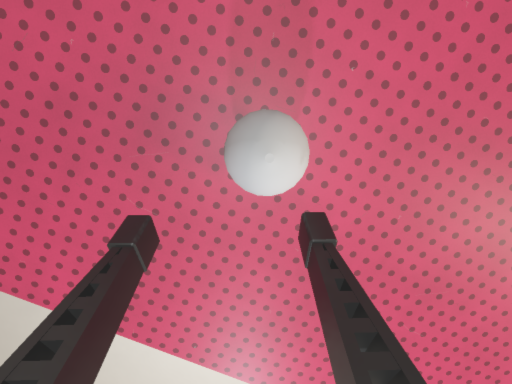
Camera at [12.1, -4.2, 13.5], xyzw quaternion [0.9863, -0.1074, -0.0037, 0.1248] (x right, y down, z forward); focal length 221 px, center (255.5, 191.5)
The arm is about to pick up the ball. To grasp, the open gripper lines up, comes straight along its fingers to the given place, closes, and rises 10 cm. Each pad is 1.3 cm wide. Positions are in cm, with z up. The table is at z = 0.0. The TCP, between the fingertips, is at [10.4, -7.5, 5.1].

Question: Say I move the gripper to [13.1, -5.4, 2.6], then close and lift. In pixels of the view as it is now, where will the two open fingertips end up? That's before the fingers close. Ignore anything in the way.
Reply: [216, 157] and [335, 156]

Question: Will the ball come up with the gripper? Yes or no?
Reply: Yes

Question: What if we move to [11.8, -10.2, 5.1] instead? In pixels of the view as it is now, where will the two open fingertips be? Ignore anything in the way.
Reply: [206, 277] and [339, 275]

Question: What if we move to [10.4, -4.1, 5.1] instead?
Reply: [126, 145] and [284, 143]
